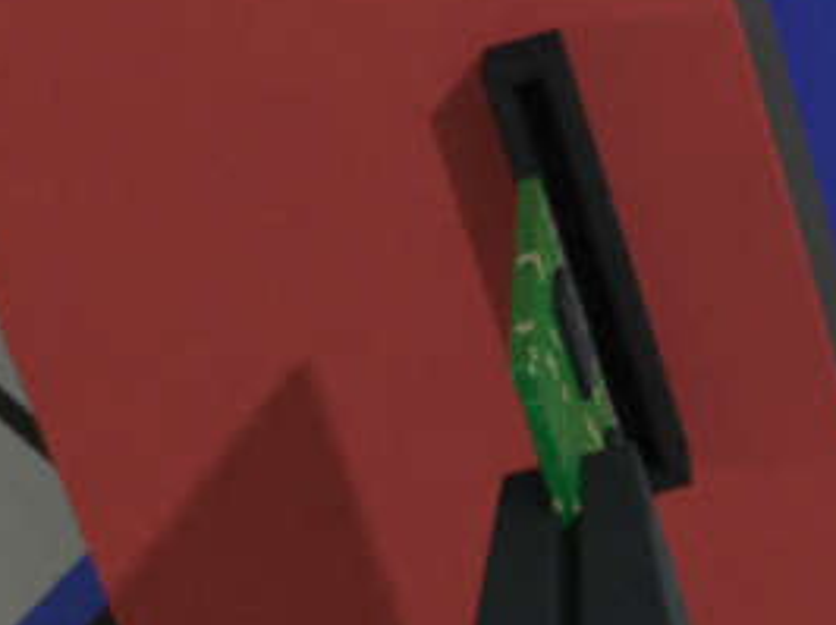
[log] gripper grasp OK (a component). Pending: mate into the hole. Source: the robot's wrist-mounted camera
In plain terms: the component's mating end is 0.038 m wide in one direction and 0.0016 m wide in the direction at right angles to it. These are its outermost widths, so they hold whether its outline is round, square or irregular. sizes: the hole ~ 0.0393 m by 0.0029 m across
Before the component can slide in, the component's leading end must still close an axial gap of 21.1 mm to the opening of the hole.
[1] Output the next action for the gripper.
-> It's lined up and straight, so slide it straight in.
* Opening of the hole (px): (589, 285)
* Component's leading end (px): (595, 388)
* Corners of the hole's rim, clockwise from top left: (510, 89), (541, 80), (664, 472), (634, 480)
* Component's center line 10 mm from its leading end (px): (596, 441)
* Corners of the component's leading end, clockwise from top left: (519, 181), (538, 176), (667, 583), (649, 588)
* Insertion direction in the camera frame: [-0.01, -0.34, 0.94]
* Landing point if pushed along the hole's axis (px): (593, 289)
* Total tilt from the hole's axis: 0.0°
